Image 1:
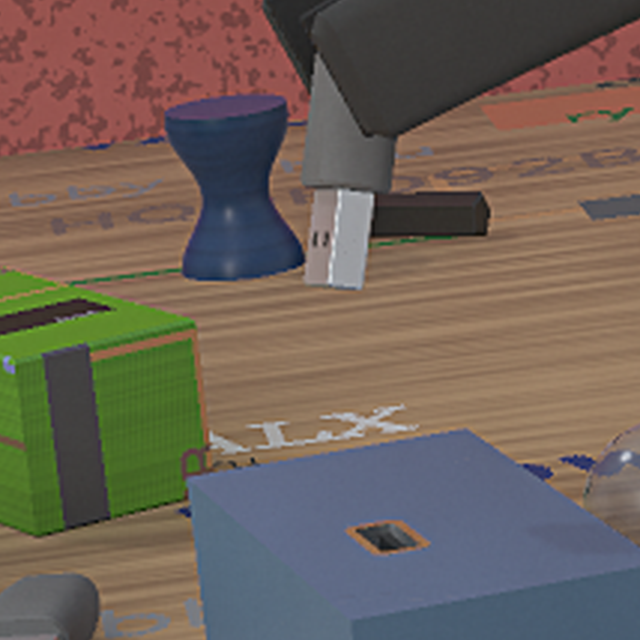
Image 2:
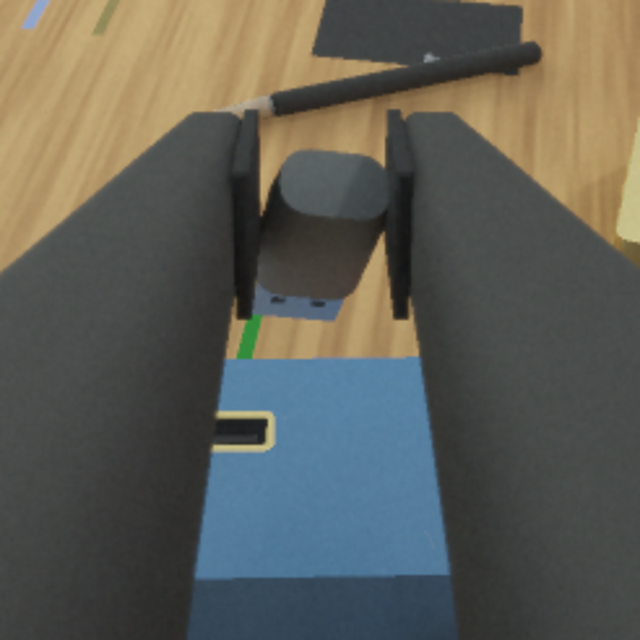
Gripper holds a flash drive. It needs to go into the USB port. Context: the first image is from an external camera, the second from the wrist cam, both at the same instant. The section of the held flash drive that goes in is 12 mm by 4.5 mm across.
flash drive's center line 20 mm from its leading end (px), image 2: (316, 238)
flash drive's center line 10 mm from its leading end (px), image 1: (342, 206)
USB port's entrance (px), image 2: (226, 431)
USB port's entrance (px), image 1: (387, 537)
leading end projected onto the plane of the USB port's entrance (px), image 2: (295, 427)
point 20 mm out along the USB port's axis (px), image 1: (369, 377)

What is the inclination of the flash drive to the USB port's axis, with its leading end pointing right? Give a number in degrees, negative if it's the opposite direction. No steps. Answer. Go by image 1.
-13

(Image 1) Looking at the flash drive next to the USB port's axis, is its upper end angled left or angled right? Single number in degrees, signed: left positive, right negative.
-13
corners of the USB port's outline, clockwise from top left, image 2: (186, 418), (267, 417), (266, 444), (184, 445)
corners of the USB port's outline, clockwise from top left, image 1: (353, 529), (392, 522), (421, 545), (382, 552)

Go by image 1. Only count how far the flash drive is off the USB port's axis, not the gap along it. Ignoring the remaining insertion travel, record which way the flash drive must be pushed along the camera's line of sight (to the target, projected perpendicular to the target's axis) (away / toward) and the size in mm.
Toward, 10 mm

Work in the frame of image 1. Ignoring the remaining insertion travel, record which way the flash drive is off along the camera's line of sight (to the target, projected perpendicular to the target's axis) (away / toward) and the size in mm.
Away, 10 mm

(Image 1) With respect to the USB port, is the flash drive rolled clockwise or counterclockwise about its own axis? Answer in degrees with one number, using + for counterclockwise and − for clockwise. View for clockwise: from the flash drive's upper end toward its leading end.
-1
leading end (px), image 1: (332, 288)

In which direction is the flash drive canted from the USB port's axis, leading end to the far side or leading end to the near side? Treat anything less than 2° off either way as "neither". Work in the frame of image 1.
near side
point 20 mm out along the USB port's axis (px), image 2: (218, 350)
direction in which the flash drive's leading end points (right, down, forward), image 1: [-0.12, 0.99, 0.02]
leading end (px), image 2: (292, 303)
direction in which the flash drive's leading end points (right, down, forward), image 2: [-0.17, 0.49, 0.85]
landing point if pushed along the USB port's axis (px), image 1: (358, 518)
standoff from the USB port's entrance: 29 mm
